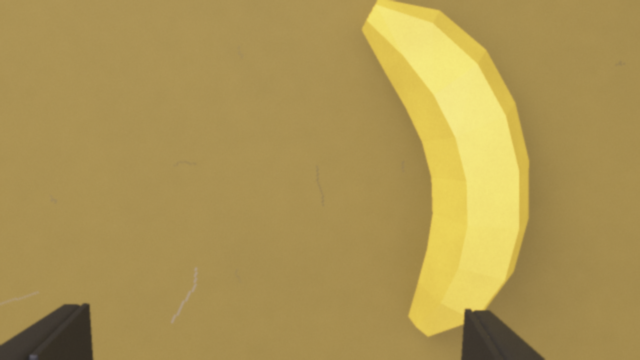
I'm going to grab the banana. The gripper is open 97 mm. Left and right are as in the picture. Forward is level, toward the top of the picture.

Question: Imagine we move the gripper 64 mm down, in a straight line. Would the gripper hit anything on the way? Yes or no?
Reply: Yes

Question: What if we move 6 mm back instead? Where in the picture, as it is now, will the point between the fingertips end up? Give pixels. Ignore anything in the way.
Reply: [277, 355]

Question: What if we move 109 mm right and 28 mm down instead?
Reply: [634, 293]

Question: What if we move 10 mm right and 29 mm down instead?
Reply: [314, 293]
